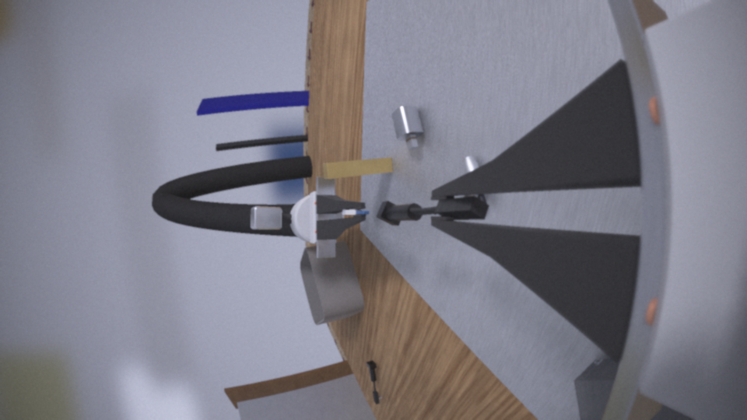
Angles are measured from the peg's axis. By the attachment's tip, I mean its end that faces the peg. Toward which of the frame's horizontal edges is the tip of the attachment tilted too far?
Toward the bottom edge
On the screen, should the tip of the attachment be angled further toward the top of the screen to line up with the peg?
Yes
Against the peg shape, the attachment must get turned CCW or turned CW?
CCW
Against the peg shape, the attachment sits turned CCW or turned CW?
CW
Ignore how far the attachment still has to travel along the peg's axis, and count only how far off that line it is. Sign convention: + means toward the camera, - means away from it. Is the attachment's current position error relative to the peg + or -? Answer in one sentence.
The error is -.
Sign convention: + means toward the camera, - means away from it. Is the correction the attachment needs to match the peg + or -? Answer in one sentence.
The correction is +.
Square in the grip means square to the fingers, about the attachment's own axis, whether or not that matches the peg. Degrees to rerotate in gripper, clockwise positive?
-25°
